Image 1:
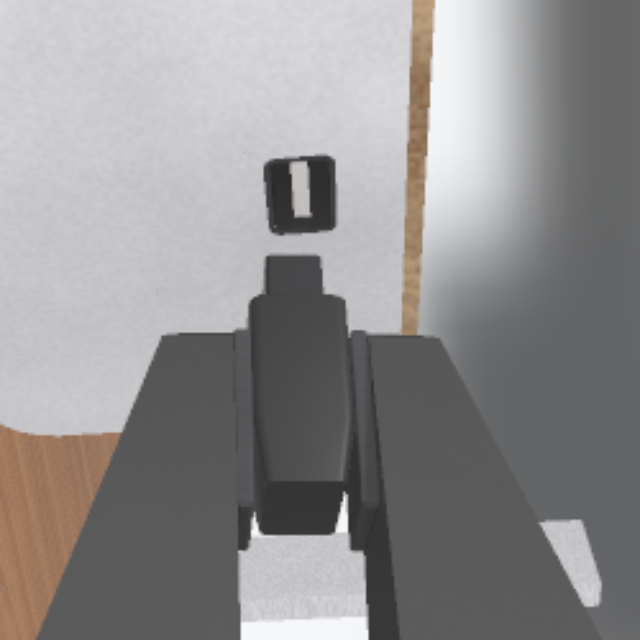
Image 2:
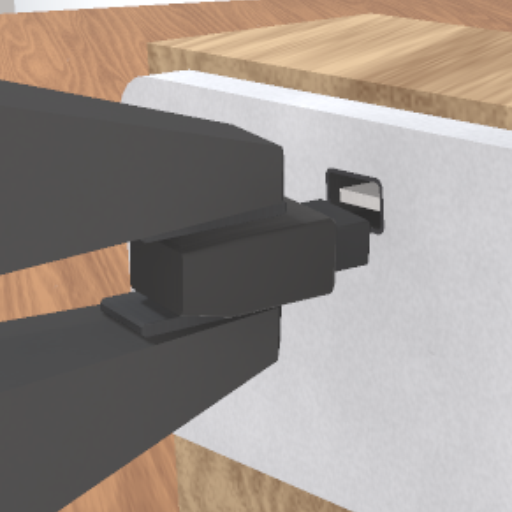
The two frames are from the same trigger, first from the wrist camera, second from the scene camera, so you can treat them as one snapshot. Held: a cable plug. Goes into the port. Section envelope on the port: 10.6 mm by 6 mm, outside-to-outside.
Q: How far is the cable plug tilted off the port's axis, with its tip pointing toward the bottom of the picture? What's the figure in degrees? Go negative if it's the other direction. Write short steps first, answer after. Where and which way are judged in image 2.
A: Tip at (344, 231)
20 mm back along its center line: (206, 260)
If it were straight, that would be at (205, 261)
The difference has a component of 0.4 px toward the top of the picture
At about 8.67 px/mm, that's 0.4 / 8.67 = 0.0 mm
Its back end leans asin(0.0 / 20) = 0° that way
So: 0
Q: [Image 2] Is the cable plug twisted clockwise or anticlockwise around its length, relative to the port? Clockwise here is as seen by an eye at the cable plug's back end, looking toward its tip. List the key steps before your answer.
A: Across its tip, its midline runs from (343, 253) to (345, 208)
Matched to the port, that would run from (345, 253) to (343, 208)
So it's rolled about 7° clockwise
So: Clockwise
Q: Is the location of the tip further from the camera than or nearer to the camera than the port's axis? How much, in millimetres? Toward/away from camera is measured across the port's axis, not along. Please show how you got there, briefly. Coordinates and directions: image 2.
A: Image 2: tip at (344, 231), port at (354, 200)
Image 1: tip at (289, 284), port at (301, 196)
Let g be the gap along the axis, d the offset away from image 2's camera, and s the offset downward in image 2
s ≈ 3.4 mm
In image 2 it looks 1.9 mm out along the axis: 0.81 g + 0.58 d = 1.9
In image 1 it looks 8.9 mm out along the axis: 0.76 g - 0.63 d + 0.19 s = 8.9
Solving: g = 6.3 mm, d = -5.5 mm
So: Nearer, 5.5 mm
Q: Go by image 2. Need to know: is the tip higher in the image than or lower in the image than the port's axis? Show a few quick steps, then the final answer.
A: Tip at (344, 231), port at (354, 200)
Gap along the axis ≈ 6.4 mm
Pushed straight in, it lands at (386, 222)
Its miss has a component of 27.4 px toward the bottom of the picture
Scale that way ≈ 8.01 px/mm
Offset = 27.4 / 8.01 = 3.4 mm
So: Lower
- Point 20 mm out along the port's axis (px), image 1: (309, 356)
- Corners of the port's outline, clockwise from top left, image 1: (268, 163), (329, 158), (331, 227), (275, 231)
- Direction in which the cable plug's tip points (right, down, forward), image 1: [0.00, -0.87, 0.50]
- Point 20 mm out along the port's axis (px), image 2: (220, 228)
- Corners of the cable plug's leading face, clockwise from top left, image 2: (320, 197), (371, 220), (369, 265), (318, 241)
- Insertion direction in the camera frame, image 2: [0.74, -0.18, 0.65]
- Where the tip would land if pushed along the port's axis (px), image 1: (287, 236)
